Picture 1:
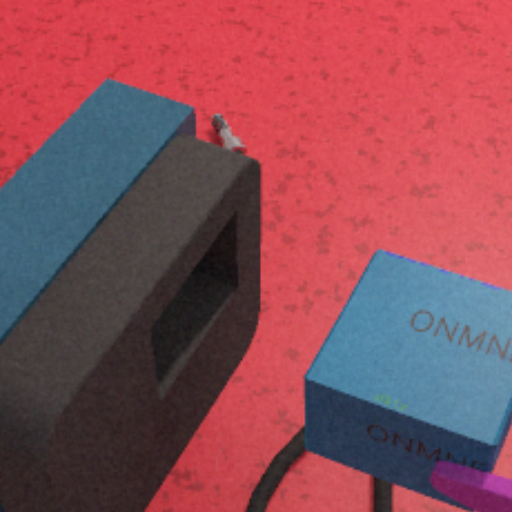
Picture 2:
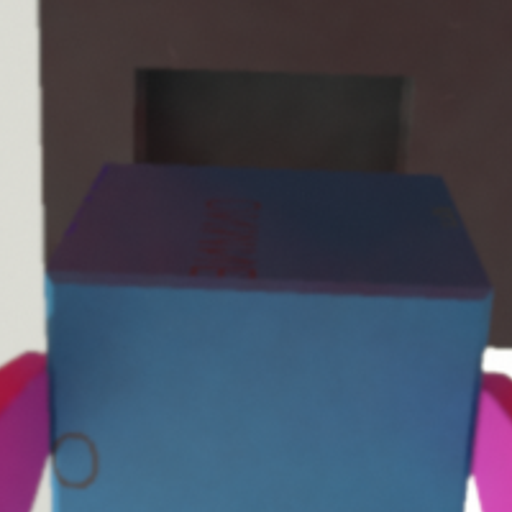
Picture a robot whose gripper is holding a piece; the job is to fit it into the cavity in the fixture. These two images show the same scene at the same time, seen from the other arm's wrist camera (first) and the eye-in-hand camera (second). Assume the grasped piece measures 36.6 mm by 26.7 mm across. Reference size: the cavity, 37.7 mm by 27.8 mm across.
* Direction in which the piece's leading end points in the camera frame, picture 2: [0.05, -0.40, 0.91]
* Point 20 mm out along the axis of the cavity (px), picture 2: (268, 205)
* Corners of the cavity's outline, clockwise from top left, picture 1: (236, 209), (237, 287), (160, 401), (150, 328)
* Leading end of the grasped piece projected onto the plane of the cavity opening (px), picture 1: (196, 290)
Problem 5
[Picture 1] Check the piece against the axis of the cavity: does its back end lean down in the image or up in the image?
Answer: Up
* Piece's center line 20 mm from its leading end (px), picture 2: (264, 349)
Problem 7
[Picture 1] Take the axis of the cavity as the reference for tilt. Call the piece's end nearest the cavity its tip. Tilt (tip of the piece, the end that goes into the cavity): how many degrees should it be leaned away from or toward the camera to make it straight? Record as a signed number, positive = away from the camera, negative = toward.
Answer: -3°
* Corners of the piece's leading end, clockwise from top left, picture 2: (113, 168), (432, 180), (412, 390), (115, 377)
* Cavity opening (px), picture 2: (269, 175)
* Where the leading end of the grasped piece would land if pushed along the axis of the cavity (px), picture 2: (270, 217)
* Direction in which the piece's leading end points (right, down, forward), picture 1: [-0.89, -0.28, 0.36]
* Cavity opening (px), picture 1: (198, 306)
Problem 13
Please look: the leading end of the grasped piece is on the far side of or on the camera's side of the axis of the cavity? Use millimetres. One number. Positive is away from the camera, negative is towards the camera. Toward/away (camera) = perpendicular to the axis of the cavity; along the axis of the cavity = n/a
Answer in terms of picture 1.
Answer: -5.0
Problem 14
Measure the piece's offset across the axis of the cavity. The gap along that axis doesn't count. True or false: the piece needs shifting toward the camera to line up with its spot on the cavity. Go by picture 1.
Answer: False
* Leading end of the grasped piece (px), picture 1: (339, 348)
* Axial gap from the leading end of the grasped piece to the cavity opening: 34.4 mm
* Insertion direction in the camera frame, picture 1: [-0.89, -0.33, 0.32]
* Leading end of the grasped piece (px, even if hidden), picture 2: (267, 283)
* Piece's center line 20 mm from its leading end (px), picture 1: (428, 380)
